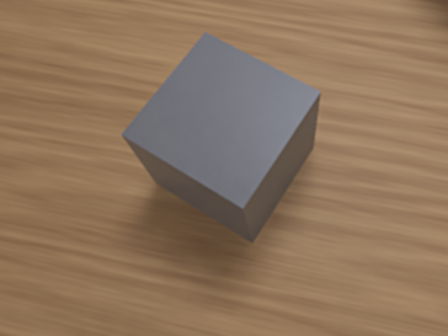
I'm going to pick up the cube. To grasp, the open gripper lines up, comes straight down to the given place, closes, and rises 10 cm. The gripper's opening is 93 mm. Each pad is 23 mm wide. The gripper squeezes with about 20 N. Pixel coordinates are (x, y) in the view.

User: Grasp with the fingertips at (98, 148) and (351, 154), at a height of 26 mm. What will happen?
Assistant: It's held firmly, and lifts cleanly.
